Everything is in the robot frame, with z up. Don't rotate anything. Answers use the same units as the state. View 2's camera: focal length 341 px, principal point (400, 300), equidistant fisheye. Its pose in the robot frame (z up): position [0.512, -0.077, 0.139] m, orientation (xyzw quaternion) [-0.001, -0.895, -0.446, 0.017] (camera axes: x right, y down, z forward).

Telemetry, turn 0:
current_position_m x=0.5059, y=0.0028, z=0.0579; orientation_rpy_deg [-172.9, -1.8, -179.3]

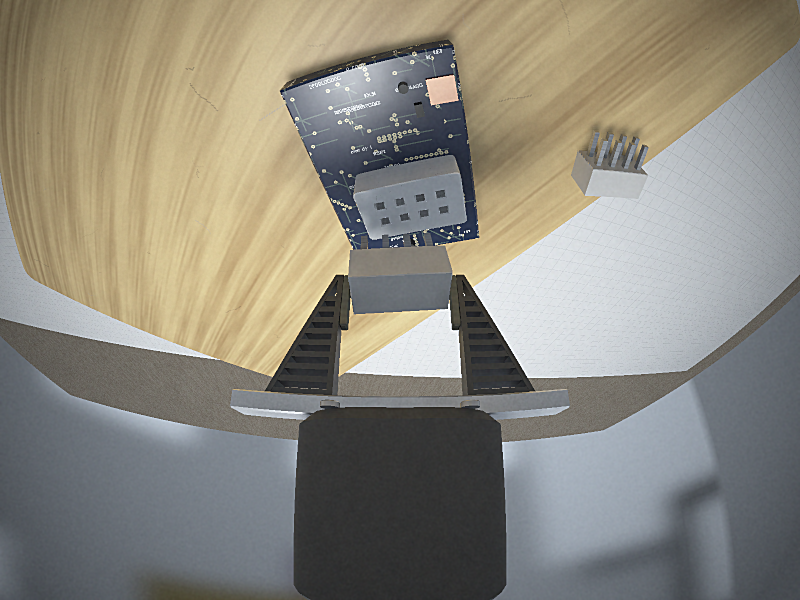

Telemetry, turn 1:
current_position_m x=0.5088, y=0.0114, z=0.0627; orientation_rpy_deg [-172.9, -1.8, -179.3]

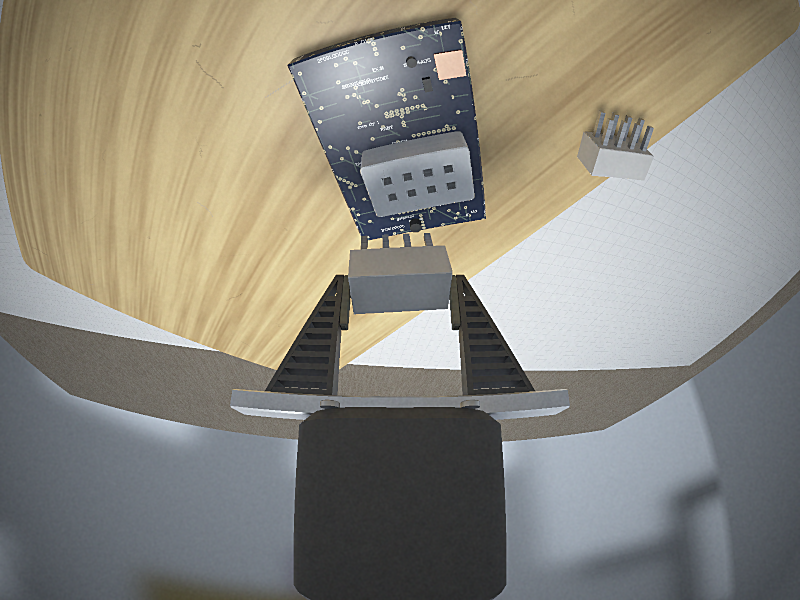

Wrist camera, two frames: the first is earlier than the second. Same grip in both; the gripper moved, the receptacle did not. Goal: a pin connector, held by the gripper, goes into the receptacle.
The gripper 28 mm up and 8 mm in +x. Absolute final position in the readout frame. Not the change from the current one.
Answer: x=0.5168, y=0.0114, z=0.0907
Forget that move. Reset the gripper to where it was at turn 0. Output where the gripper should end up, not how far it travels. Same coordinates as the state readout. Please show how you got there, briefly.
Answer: Now at x=0.5088, y=0.0114, z=0.0627
Move by x=-0.0029, y=-0.0086, z=-0.0048
x: 0.5088 - 0.0029 = 0.5059
y: 0.0114 - 0.0086 = 0.0028
z: 0.0627 - 0.0048 = 0.0579
=> x=0.5059, y=0.0028, z=0.0579
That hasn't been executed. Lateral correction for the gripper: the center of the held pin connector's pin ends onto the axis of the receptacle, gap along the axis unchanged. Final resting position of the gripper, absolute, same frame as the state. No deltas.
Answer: x=0.4993, y=-0.0070, z=0.0627
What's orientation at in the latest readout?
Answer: [-172.9, -1.8, -179.3]
